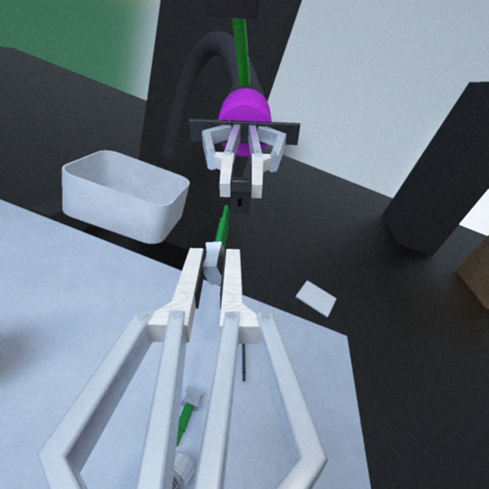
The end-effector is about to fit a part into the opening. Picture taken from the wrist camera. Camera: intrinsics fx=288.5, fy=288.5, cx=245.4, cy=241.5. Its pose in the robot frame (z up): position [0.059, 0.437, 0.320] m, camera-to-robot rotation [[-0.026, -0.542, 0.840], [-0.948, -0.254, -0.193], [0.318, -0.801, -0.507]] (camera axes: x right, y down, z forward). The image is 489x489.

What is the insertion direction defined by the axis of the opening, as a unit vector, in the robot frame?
[0.99, 0.00, 0.14]

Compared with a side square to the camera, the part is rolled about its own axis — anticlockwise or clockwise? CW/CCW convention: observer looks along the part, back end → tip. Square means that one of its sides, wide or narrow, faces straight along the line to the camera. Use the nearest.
anticlockwise

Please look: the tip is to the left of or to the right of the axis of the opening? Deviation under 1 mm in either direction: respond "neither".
left

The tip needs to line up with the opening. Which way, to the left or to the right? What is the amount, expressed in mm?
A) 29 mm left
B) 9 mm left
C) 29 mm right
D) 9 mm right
D

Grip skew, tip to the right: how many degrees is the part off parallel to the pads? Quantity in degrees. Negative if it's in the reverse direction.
+6

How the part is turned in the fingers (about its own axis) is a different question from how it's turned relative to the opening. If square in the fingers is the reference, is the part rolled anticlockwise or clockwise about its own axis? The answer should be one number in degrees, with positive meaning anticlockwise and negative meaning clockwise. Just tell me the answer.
+14

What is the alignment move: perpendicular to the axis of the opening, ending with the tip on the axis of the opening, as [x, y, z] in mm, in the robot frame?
[0.0, -8.8, 0.0]

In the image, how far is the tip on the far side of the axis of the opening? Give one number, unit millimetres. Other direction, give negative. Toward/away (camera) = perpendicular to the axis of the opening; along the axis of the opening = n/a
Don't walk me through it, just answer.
-2

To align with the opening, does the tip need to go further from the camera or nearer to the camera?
further

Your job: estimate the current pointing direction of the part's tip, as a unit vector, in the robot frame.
[0.94, -0.03, 0.34]

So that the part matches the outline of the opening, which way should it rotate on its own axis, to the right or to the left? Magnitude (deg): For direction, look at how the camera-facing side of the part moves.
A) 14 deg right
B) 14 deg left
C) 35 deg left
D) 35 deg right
A

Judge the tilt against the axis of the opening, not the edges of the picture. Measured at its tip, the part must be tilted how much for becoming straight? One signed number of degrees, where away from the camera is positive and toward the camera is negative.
+11°

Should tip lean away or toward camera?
away

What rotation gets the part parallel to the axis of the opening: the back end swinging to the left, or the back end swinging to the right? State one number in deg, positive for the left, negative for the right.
-4

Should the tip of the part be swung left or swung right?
It should be swung left.

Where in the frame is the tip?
(227, 208)

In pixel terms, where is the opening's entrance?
(240, 203)

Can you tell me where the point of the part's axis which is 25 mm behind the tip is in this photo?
(221, 235)

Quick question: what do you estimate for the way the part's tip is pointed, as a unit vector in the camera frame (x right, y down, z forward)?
[0.11, -0.78, 0.62]

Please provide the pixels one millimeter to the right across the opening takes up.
1.4

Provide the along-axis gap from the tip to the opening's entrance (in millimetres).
12

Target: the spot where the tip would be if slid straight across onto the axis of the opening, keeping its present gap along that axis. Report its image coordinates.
(239, 212)
